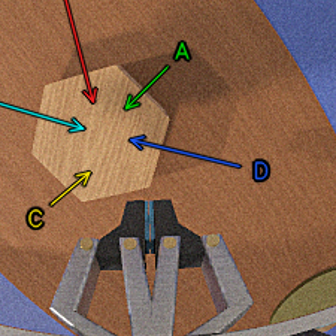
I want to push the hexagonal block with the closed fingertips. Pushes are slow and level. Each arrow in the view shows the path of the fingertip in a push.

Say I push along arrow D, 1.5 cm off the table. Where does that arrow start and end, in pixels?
From [239, 166] to [131, 139]

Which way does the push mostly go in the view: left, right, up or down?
left

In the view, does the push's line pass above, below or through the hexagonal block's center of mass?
Through it

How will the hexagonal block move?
It slides along with almost no turn.
